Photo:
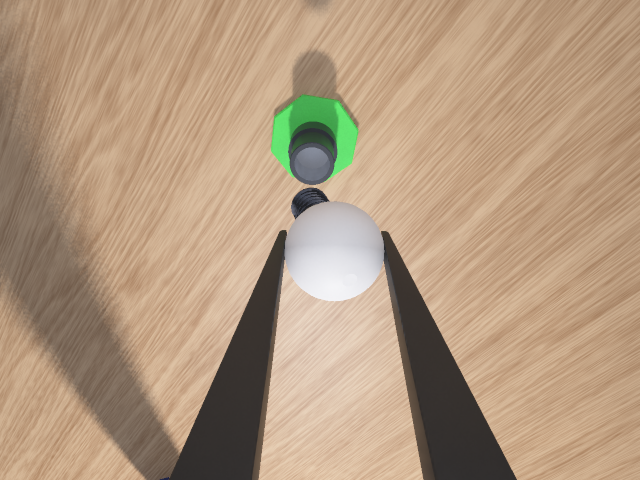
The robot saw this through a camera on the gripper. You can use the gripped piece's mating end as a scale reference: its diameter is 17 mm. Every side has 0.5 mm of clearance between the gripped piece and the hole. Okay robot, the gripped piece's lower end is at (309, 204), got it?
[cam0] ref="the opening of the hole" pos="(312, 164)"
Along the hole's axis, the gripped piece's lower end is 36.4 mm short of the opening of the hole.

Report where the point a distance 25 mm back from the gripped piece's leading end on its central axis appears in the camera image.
(324, 232)
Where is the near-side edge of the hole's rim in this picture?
(313, 147)
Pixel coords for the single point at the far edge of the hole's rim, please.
(310, 180)
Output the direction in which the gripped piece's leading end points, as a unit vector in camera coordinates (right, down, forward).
[-0.26, -0.51, 0.82]
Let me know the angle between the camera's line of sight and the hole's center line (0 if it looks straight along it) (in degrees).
21
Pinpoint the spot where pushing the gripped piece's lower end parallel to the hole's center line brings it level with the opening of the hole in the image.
(311, 172)
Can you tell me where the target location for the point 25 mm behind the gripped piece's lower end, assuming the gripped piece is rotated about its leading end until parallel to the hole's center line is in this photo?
(307, 233)
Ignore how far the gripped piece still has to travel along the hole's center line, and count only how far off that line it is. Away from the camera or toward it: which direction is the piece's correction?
Toward the camera.
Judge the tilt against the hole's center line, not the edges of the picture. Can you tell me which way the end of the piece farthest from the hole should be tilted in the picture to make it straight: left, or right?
Left
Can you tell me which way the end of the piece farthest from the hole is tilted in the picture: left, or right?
Right
